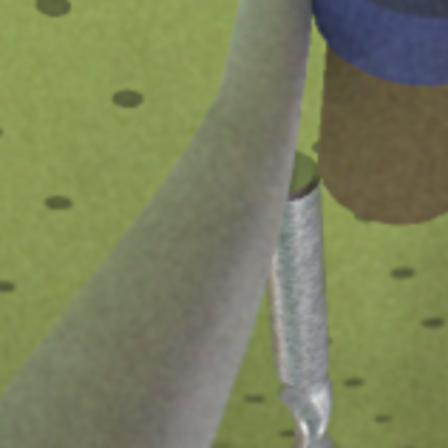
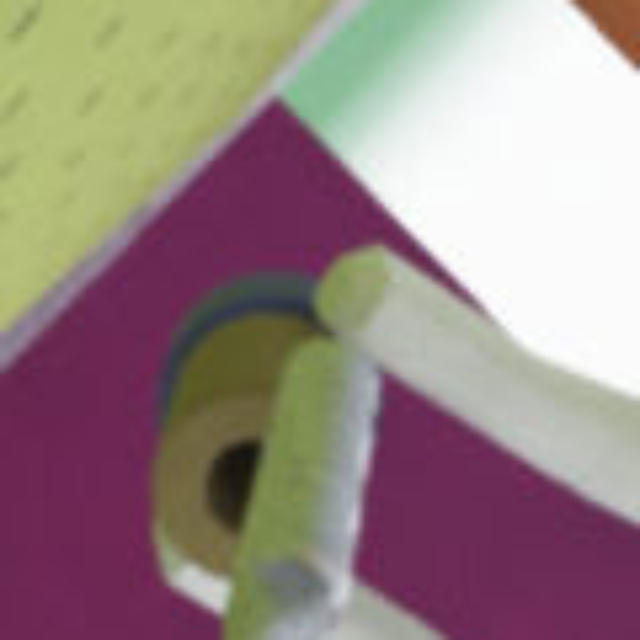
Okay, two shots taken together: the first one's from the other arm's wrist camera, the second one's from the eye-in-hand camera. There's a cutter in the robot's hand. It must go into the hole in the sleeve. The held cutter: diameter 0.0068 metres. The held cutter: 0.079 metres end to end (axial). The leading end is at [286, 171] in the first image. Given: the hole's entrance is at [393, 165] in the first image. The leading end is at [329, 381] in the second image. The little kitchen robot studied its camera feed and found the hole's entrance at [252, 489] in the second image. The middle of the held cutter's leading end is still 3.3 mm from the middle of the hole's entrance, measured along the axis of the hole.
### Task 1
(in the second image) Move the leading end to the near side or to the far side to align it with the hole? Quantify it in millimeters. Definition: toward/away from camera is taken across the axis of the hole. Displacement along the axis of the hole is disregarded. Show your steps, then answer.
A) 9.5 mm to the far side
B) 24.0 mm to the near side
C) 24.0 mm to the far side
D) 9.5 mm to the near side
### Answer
The second image: leading end at [329, 381], hole at [252, 489]
The first image: leading end at [286, 171], hole at [393, 165]
Let g be the gap along the axis, d the offset away from the second image's camera, and s the offset to the right in the second image
s ≈ 4.3 mm
In the second image it looks -8.2 mm out along the axis: 0.32 g + 0.95 d - 0.04 s = -8.2
In the first image it looks 2.1 mm out along the axis: 0.65 g + 0.31 d + 0.7 s = 2.1
Solving: g = 3.1 mm, d = -9.5 mm
So: A
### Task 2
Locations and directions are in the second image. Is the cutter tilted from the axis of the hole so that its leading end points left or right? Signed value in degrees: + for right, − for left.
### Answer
2
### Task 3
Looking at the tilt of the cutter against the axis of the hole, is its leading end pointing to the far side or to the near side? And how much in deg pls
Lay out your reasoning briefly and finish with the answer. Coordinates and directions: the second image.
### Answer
Leading end at [329, 381]
30 mm back along its center line: [293, 562]
If it were straight, that would be at [314, 525]
The difference has a component of 39.8 px to the far side
At about 16.16 px/mm, that's 39.8 / 16.16 = 2.5 mm
Its rear end leans asin(2.5 / 30) = 5° that way, so its leading end points to the near side
So: 5° to the near side
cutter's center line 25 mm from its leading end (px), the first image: [298, 314]
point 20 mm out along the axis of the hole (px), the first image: [376, 283]
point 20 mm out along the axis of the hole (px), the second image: [235, 587]
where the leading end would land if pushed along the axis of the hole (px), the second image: [331, 368]
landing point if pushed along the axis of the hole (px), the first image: [287, 149]
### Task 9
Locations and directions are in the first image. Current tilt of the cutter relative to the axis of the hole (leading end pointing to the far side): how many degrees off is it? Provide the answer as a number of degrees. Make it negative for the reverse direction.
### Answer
1
